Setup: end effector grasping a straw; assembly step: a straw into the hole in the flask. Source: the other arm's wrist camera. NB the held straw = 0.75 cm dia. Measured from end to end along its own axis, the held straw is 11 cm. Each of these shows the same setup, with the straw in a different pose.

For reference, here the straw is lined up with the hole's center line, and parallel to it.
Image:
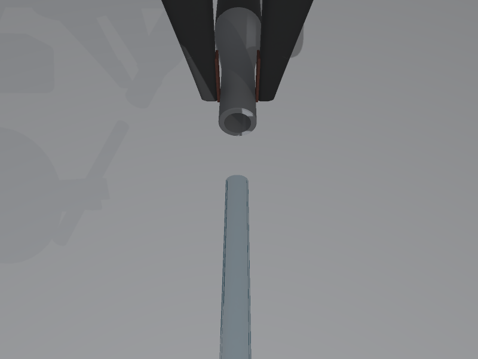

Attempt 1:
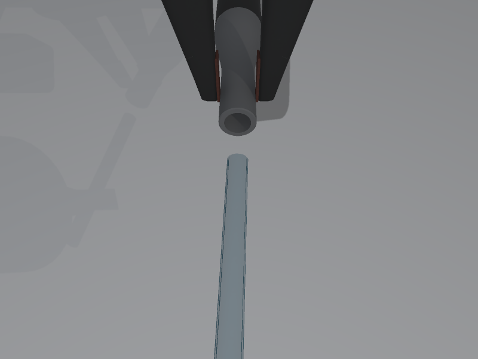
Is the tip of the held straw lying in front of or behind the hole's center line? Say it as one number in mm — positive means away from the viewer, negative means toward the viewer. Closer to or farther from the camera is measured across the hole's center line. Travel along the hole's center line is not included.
+2

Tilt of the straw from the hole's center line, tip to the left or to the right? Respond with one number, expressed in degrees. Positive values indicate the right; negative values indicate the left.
+2

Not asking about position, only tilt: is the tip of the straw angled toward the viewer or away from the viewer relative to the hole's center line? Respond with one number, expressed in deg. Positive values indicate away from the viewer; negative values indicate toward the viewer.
-5
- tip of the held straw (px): (237, 159)

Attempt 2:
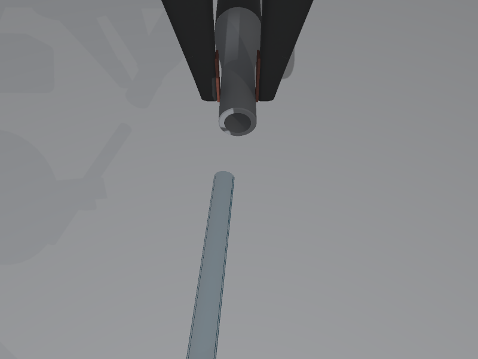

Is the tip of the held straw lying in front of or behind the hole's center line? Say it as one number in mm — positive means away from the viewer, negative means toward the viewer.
+7

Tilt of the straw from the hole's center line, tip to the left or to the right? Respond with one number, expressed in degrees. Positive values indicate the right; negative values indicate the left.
+4

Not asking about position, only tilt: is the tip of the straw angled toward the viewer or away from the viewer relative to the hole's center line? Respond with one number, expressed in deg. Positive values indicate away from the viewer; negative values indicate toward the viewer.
+1
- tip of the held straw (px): (224, 177)

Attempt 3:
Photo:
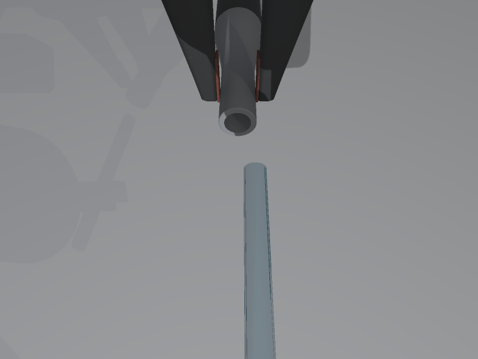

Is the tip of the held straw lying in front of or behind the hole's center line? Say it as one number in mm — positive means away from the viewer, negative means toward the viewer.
-3

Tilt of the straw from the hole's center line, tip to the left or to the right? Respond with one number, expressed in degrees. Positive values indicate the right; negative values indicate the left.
0

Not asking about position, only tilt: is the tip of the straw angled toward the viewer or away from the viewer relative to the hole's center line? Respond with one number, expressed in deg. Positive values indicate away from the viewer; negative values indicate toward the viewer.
-6
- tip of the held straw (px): (254, 168)

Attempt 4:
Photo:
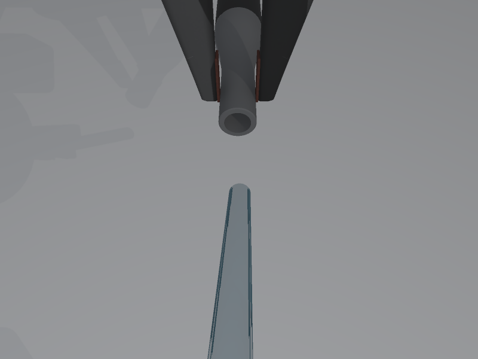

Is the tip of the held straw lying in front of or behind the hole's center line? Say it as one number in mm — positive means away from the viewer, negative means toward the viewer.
+6

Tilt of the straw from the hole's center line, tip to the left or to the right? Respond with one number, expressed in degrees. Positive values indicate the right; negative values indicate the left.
+2

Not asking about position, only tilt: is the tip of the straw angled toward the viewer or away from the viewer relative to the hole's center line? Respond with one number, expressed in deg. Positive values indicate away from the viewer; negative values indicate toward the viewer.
+30
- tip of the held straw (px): (239, 193)
